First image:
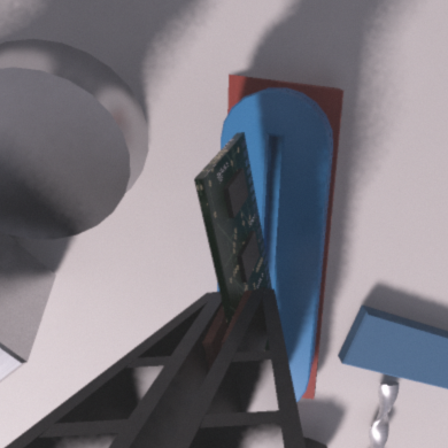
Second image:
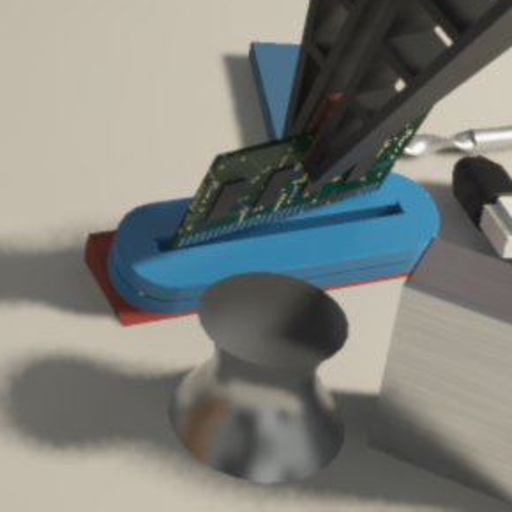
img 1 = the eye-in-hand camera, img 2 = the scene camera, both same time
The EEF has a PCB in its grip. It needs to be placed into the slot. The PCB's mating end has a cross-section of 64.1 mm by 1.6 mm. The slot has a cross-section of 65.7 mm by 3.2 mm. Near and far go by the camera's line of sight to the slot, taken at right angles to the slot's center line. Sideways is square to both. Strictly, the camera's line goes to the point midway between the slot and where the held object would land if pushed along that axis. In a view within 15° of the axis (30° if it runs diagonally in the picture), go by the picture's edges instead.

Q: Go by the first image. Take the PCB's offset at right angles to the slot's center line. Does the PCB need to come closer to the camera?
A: No.

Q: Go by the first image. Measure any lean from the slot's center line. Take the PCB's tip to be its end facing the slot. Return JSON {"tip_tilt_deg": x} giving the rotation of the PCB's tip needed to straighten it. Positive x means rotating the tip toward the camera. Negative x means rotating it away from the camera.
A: {"tip_tilt_deg": -5.7}

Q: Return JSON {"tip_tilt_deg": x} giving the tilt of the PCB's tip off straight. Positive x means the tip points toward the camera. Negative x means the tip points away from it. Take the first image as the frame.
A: {"tip_tilt_deg": 5.7}

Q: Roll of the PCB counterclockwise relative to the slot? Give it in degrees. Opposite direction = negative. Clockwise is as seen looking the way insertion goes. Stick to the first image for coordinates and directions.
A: +10.9

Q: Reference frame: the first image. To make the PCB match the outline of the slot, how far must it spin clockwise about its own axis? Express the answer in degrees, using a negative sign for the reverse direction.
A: +10.9
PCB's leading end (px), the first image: [264, 264]
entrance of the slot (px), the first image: [267, 268]
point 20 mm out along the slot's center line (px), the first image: [251, 300]
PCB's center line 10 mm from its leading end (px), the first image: [256, 284]
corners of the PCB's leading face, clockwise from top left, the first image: [238, 137], [245, 137], [286, 368], [280, 368]
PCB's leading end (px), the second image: [278, 216]
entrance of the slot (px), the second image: [283, 225]
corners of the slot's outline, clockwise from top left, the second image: [156, 239], [396, 202], [402, 212], [161, 250]
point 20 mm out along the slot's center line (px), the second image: [306, 175]
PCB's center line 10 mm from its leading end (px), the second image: [293, 190]
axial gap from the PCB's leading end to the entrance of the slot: 4.5 mm
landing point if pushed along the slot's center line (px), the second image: [273, 227]
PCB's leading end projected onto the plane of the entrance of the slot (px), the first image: [268, 258]

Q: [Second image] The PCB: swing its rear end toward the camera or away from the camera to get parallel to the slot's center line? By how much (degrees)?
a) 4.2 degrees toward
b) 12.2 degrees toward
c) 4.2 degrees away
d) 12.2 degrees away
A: a
